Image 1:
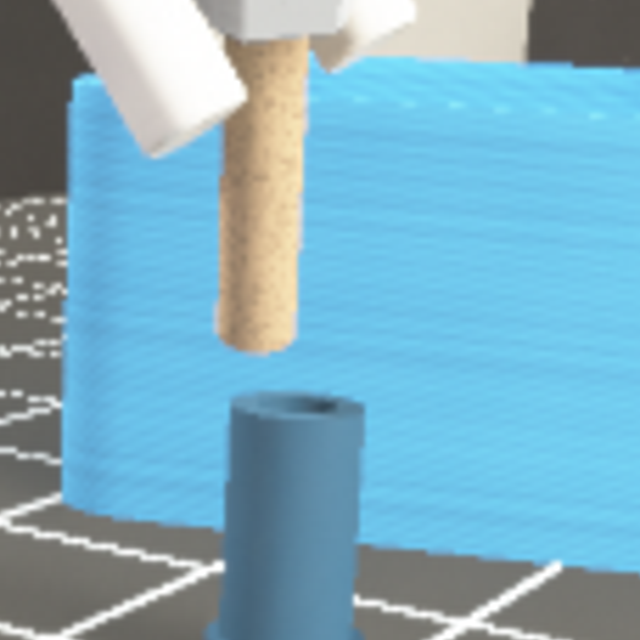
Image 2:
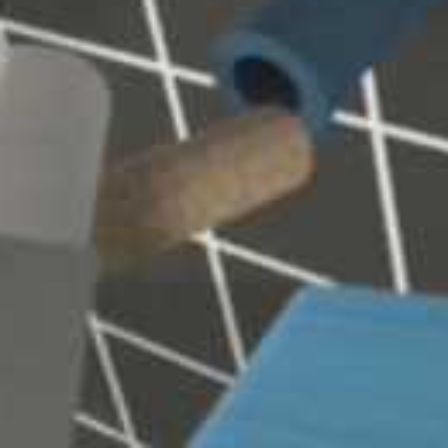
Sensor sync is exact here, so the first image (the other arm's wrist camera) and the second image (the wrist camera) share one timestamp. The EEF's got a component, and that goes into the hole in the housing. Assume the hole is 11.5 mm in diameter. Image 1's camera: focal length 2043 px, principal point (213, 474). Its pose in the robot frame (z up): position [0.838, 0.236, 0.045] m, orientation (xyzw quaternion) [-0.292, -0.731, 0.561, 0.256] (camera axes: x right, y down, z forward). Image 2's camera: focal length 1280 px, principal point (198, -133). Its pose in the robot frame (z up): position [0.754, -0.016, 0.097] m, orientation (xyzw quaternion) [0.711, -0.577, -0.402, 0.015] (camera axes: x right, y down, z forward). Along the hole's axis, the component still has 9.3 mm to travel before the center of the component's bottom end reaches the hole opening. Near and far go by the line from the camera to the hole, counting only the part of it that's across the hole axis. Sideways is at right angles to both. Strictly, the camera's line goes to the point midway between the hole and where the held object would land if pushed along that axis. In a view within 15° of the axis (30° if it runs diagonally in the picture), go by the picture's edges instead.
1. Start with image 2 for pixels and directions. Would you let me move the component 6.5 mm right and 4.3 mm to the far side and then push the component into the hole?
No. That move goes the wrong way. Swing the component's tail end 20 deg right and 10 deg to the far side, pivoting on its tip. Shift the component 6.5 mm left and 4.3 mm to the far side. Then push it straight in.
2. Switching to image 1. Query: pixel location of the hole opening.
(297, 404)
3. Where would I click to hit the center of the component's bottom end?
(255, 332)
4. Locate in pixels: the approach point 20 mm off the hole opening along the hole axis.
(305, 264)
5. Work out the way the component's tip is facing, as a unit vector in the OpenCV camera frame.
[-0.02, 0.81, 0.58]
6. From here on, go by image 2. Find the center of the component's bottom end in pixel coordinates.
(279, 146)
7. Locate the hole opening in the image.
(266, 87)
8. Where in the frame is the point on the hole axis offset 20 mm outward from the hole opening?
(187, 179)
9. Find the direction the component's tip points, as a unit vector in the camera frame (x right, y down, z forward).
[0.71, -0.14, 0.69]
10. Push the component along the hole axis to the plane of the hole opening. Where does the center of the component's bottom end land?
(314, 104)
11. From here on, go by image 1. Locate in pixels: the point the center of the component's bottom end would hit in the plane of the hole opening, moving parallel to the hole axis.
(252, 396)
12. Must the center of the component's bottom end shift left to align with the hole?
No
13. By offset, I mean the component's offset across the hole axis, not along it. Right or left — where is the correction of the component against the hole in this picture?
Right
